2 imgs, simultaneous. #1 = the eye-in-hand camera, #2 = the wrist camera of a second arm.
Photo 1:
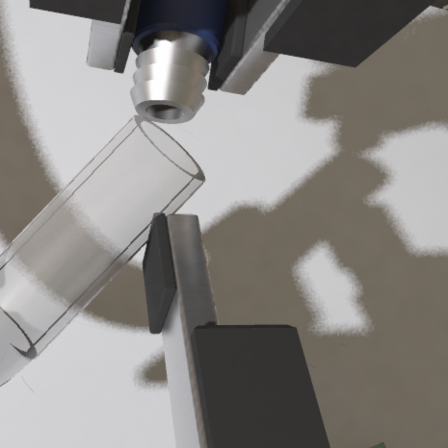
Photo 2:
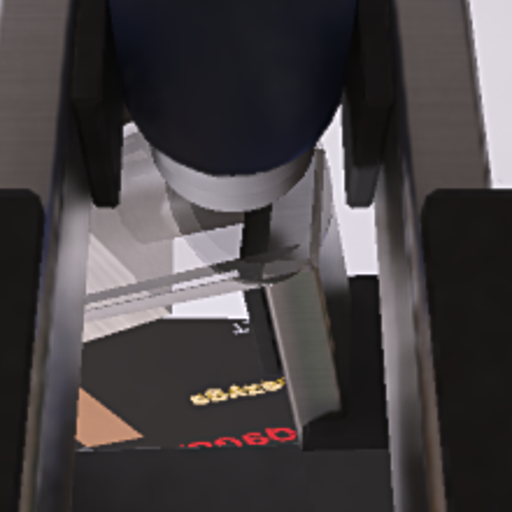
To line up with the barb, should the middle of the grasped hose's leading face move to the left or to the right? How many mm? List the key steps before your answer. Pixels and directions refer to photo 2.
Leading end at [253, 180], barb at [232, 147]
Gap along the axis ≈ 7.5 mm
Pushed straight on, it lands at [254, 147]
Its miss has a component of 22.3 px to the right
Scale that way ≈ 10.63 px/mm
Offset = 22.3 / 10.63 = 2.1 mm
=> 2.1 mm left

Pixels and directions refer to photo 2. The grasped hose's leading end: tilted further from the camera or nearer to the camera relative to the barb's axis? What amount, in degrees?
11° nearer

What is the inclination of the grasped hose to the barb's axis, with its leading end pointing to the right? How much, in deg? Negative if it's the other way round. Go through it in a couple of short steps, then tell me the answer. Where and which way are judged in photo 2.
Leading end at [253, 180]
30 mm back along its center line: [110, 225]
If it were straight, that would be at [250, 285]
The difference has a component of 140.3 px to the left
At about 8.58 px/mm, that's 140.3 / 8.58 = 16.4 mm
Its back end leans asin(16.4 / 30) = 33° that way, so its leading end points to the right
=> 33
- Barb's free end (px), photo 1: [164, 112]
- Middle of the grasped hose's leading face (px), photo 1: [169, 148]
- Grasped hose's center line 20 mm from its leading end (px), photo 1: [101, 219]
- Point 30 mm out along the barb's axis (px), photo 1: [141, 254]
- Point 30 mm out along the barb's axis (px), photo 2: [232, 262]
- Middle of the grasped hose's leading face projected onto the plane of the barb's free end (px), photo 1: [174, 114]

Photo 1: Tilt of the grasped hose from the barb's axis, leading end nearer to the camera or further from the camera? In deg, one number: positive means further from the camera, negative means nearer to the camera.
-6

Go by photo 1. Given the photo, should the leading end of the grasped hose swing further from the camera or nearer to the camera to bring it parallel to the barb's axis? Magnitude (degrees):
6° further

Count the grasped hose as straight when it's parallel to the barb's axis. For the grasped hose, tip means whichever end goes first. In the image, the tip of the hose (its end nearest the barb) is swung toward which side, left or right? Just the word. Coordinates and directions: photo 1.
right

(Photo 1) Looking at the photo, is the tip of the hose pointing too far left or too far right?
It's pointing too far right.
